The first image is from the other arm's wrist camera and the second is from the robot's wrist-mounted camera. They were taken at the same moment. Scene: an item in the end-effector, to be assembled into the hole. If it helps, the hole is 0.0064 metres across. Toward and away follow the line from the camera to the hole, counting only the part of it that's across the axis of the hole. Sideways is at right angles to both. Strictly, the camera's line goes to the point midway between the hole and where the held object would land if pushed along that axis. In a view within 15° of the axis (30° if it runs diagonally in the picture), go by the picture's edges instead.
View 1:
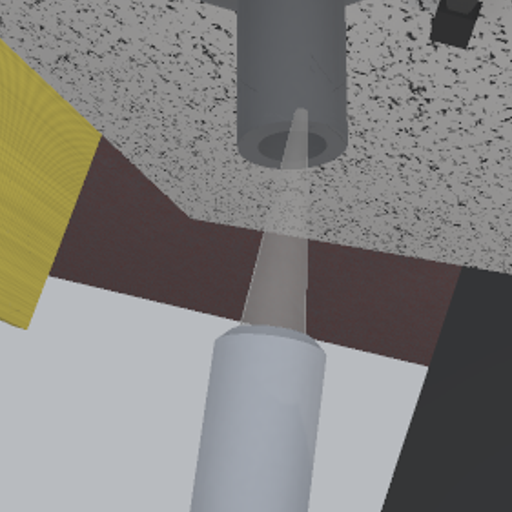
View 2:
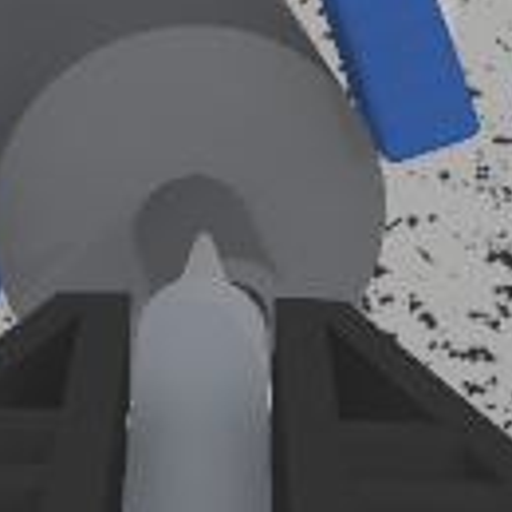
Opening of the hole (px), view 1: [292, 146]
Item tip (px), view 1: [301, 111]
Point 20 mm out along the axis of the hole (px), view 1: [294, 359]
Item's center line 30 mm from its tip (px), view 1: [254, 466]
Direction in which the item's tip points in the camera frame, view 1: [0.14, -0.98, 0.17]
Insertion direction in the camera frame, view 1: [0.00, -0.99, 0.12]
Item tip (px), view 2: [204, 239]
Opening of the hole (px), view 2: [228, 321]
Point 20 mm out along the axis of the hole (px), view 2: [269, 423]
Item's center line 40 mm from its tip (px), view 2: [198, 448]
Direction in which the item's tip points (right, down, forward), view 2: [0.12, -0.30, 0.95]
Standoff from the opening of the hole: 0.2 mm
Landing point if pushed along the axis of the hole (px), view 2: [203, 238]
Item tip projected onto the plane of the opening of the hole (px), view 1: [301, 109]

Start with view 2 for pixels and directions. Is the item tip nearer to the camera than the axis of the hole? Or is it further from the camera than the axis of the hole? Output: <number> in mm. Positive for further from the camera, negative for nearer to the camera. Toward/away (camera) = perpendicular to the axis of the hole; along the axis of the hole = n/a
-7.1

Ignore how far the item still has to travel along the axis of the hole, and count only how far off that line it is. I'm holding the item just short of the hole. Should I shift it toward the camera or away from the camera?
I should shift it away from the camera.

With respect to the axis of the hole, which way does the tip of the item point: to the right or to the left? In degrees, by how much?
Right, 7.6°

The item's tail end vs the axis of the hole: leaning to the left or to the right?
Left

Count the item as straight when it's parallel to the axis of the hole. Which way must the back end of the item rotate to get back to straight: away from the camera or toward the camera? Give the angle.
Away from the camera, 3.3°

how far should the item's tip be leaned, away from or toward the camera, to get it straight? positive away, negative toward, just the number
-3.3°
